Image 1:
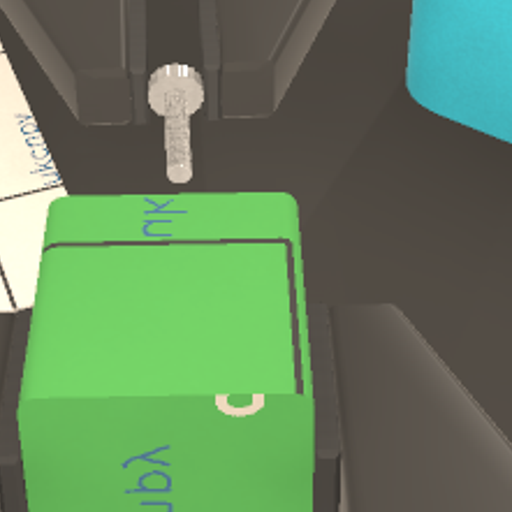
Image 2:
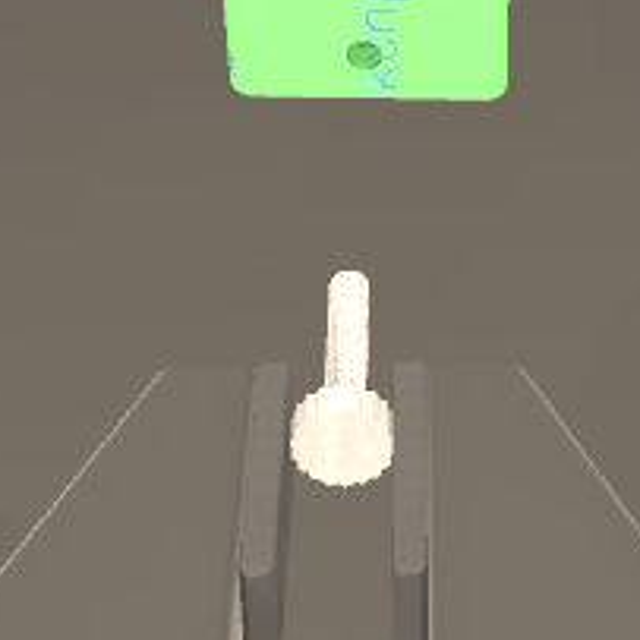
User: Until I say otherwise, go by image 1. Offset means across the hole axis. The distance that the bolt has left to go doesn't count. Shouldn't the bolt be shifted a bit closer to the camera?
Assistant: Yes
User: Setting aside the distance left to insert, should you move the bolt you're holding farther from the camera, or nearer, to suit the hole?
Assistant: Nearer
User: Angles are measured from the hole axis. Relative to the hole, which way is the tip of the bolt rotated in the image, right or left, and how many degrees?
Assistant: Right, 2.9 degrees
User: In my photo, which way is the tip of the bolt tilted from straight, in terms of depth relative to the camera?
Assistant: Away from the camera
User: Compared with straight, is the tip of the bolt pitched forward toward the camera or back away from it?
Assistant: The tip is pitched back away from the camera.
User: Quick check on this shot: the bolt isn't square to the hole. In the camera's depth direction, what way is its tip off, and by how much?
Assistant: Away from the camera, 4.7°
